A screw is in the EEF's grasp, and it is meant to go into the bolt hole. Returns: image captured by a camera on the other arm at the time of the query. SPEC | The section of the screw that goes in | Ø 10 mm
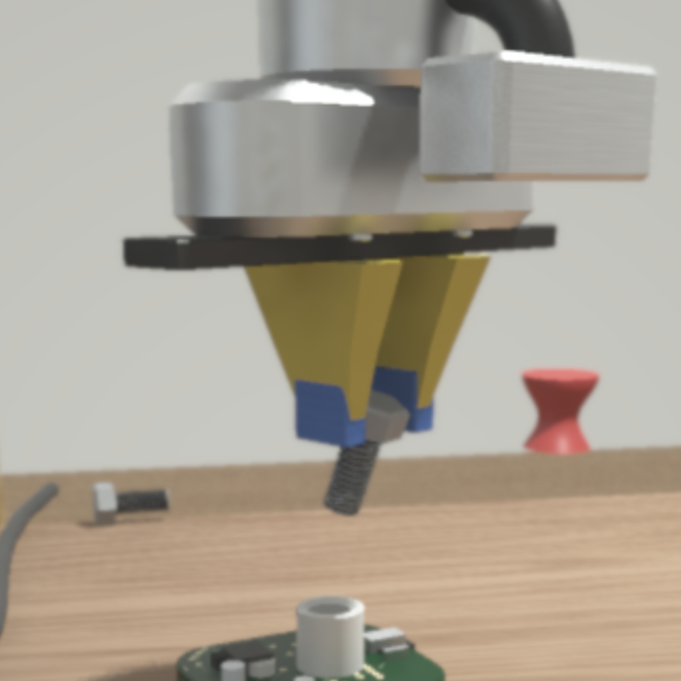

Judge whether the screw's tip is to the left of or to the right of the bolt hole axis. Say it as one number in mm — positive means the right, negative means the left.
+2.9
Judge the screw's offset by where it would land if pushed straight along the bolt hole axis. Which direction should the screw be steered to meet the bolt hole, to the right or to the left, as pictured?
It should be steered to the left.
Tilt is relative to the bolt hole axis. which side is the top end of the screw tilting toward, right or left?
right
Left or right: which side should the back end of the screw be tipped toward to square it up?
Left
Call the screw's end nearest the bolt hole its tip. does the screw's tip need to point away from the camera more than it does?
no
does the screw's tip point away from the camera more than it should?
yes
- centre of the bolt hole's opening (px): [329, 605]
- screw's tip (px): [340, 508]
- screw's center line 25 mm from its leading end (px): [369, 418]
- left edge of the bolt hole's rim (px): [308, 606]
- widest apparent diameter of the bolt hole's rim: 43 px
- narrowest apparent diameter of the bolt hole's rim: 14 px
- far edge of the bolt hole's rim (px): [329, 599]
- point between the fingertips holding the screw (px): [365, 434]
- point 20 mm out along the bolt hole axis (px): [329, 532]
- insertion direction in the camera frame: [0.00, 0.95, 0.31]
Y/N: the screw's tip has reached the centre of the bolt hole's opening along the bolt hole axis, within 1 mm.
no
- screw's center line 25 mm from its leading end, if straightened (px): [340, 409]
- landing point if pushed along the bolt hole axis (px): [341, 607]
